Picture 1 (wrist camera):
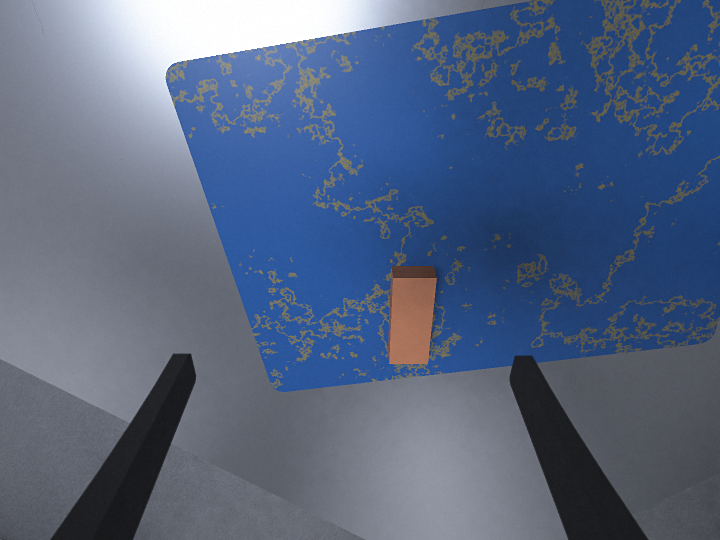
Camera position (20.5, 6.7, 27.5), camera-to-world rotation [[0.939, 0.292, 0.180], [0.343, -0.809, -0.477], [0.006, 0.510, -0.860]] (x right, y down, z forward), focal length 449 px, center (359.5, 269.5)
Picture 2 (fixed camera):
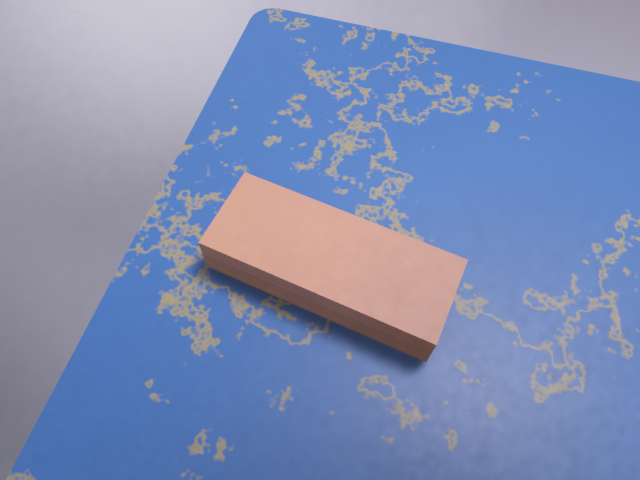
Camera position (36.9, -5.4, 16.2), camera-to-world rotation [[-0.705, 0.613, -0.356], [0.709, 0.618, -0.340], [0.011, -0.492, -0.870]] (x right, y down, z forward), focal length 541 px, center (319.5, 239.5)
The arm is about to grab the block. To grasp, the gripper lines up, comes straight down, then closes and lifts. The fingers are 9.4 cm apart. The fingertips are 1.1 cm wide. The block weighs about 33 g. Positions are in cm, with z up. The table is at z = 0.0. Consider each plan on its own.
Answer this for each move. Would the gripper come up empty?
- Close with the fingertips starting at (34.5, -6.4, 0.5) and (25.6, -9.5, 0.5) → No.
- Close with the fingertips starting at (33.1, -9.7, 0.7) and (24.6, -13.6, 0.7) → No.
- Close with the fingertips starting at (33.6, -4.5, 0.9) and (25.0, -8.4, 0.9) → Yes.
